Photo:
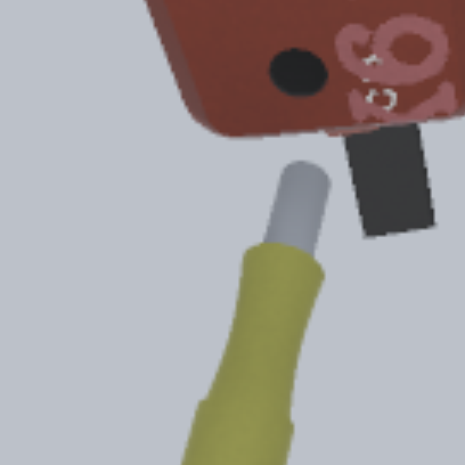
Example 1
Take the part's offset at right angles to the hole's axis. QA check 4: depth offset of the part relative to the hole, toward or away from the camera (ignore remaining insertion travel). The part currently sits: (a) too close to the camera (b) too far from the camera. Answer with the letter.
b
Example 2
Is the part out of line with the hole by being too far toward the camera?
No
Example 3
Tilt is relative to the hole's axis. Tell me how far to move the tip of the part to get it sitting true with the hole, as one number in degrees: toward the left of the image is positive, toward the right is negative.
7°
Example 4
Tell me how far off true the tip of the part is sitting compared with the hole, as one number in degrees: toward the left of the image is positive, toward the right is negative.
-7°
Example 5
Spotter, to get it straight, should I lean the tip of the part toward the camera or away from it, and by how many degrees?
Away from the camera, 8°
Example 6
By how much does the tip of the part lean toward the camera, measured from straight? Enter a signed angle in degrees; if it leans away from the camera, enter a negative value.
8°
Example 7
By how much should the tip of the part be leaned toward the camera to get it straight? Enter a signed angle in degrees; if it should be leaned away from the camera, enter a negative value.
-8°
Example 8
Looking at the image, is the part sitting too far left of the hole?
No
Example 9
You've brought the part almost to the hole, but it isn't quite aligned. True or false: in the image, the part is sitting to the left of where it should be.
False
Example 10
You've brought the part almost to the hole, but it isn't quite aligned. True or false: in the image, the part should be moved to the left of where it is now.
True
